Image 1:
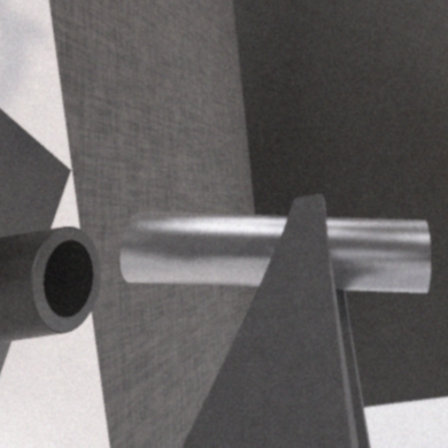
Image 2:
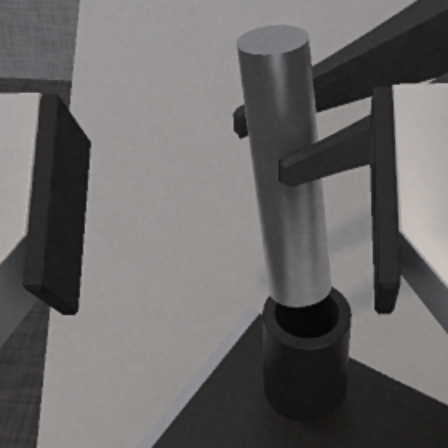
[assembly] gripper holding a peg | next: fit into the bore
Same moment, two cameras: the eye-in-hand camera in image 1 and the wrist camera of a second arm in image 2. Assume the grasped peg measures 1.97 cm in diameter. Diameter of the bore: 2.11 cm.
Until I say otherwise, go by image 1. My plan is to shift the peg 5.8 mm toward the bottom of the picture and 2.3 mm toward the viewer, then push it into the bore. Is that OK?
No. Tilt the peg's back end 11° toward the top of the picture and 7° toward the viewer, pivoting on its leading end. Then make that move, and slide it straight in.
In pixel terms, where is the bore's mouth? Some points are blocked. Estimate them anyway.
(70, 277)
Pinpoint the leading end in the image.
(136, 246)
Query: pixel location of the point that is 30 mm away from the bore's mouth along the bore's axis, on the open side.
(170, 261)
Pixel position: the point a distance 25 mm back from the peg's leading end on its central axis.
(222, 248)
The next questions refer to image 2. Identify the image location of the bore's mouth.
(307, 312)
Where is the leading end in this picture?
(299, 286)
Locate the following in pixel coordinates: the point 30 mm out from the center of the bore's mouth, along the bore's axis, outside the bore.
(308, 248)
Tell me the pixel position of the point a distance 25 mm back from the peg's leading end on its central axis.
(292, 219)
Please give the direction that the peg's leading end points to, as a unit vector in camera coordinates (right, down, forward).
[0.11, 0.88, 0.47]
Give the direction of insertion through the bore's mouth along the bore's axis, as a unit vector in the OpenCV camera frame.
[0.02, 0.78, 0.63]
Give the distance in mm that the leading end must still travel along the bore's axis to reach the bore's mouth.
19.0 mm
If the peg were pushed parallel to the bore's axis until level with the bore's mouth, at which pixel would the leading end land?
(298, 326)
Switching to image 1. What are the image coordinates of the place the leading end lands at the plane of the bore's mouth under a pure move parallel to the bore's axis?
(75, 255)
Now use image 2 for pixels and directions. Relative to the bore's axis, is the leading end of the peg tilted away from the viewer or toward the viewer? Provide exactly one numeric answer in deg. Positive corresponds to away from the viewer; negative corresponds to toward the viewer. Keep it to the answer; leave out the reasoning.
-11
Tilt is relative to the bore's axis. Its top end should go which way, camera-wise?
Toward the camera.
